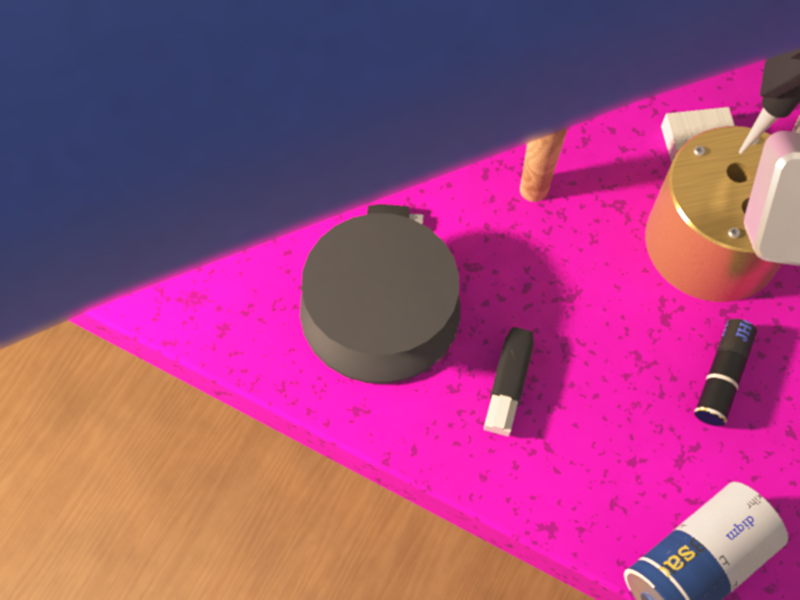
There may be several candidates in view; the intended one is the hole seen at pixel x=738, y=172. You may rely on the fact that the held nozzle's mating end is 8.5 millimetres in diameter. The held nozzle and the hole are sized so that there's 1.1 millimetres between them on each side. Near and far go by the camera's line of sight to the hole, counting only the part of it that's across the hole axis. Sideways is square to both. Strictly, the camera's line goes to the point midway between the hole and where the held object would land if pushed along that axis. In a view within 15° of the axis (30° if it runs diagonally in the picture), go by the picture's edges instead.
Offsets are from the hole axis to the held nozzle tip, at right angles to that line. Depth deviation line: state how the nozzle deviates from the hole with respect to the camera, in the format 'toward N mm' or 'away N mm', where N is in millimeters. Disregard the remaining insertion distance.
away 7 mm

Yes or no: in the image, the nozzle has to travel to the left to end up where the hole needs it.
No

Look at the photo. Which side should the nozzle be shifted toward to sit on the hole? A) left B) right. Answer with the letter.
B

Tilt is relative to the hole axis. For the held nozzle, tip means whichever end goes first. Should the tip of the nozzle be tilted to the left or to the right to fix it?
The tip should be tilted to the right.

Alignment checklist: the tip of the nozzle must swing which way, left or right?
right
